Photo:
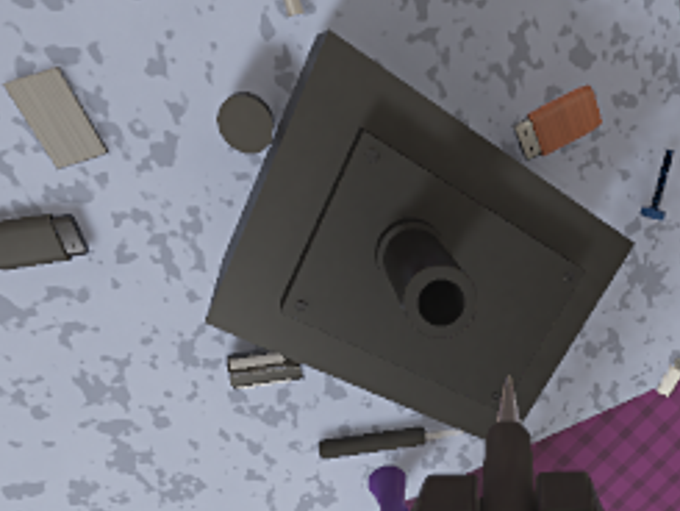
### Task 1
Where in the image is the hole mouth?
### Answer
[441, 303]
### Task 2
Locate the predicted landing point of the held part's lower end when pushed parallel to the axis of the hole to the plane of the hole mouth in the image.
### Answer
[506, 373]
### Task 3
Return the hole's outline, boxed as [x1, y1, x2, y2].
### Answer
[417, 279, 464, 326]
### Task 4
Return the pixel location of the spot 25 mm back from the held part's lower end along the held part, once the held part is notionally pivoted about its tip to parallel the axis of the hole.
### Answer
[531, 410]
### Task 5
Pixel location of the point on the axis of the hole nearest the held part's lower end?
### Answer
[443, 306]
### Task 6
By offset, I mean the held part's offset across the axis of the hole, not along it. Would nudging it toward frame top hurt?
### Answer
No
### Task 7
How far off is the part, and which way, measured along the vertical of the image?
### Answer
25.3 mm toward the bottom
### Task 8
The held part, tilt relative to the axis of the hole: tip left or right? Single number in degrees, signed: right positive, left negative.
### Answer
15.7
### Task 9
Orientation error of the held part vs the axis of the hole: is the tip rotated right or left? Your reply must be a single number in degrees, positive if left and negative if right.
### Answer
-15.7
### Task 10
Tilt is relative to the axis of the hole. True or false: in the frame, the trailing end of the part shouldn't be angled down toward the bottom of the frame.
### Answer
False
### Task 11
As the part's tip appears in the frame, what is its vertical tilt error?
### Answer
Tip tilted down
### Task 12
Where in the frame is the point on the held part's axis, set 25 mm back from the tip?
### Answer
[508, 405]
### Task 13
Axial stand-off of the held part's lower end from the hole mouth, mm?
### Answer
2.8 mm
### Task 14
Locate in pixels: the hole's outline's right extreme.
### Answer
[465, 300]
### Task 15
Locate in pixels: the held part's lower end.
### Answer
[508, 376]
